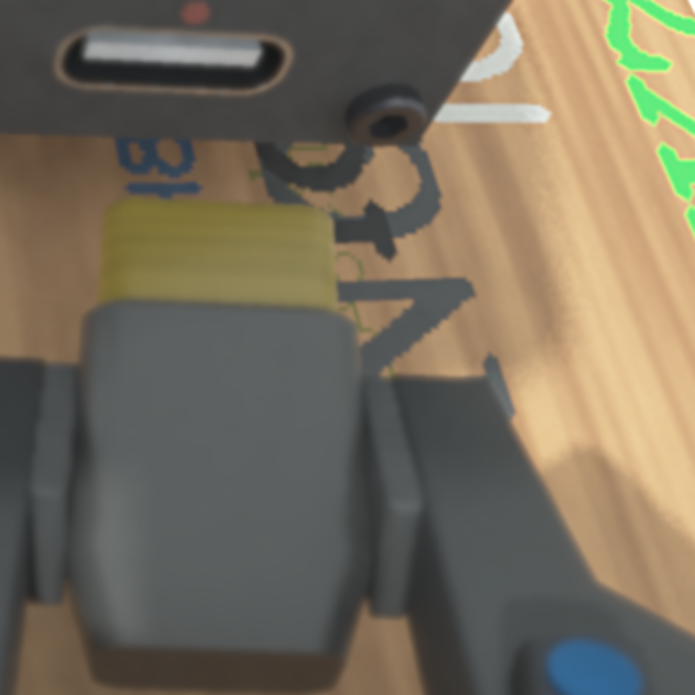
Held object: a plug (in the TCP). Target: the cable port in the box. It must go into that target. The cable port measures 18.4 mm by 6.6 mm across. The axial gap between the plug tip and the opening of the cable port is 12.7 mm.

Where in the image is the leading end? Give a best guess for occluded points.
(217, 222)

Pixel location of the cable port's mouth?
(175, 61)

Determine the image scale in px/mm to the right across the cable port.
12.5

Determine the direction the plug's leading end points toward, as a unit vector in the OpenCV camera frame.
[0.02, -0.83, 0.56]

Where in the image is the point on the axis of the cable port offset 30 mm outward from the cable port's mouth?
(240, 402)

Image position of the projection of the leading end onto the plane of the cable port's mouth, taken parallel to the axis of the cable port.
(191, 93)

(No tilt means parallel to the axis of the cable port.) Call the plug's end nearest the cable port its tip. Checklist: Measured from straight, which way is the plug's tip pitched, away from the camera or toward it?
The tip is pitched 4° away from the camera.

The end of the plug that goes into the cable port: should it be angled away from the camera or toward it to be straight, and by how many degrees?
Toward the camera, 4°

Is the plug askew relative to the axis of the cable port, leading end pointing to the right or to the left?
right

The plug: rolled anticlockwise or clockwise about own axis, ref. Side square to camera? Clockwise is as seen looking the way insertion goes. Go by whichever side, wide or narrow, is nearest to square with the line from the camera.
clockwise

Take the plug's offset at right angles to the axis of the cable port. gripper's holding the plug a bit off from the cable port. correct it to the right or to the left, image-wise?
to the left

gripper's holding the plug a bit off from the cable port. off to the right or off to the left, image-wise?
to the right

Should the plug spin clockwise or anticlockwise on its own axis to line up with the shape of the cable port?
clockwise

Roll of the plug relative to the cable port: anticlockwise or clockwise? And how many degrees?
11° anticlockwise

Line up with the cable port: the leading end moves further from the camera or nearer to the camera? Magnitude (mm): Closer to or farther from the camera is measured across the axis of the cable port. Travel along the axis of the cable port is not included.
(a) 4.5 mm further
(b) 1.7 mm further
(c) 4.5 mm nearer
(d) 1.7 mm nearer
c

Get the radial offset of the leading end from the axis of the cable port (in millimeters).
4.6
